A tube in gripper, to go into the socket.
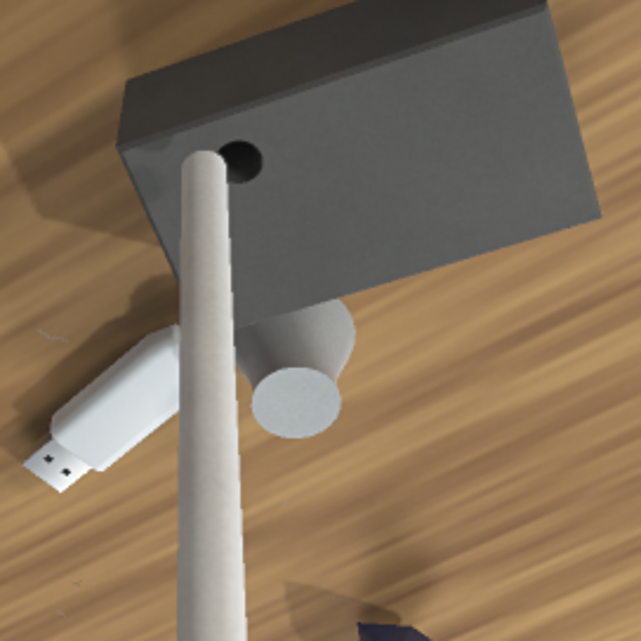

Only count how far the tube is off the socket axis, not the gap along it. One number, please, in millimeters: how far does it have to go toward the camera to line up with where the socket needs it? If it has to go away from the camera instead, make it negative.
-2.7 mm
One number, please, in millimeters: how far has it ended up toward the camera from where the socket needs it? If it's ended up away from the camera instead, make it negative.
+2.7 mm
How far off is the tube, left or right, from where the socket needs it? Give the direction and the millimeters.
6.0 mm left
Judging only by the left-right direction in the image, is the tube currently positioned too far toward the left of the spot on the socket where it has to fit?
Yes
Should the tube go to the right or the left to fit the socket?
It should go to the right.
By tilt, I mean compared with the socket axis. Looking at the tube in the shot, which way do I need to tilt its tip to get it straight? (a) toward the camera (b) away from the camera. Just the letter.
b
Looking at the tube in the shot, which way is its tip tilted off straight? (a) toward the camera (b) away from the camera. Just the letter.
a
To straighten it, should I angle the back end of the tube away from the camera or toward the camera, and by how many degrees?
Toward the camera, 5 degrees
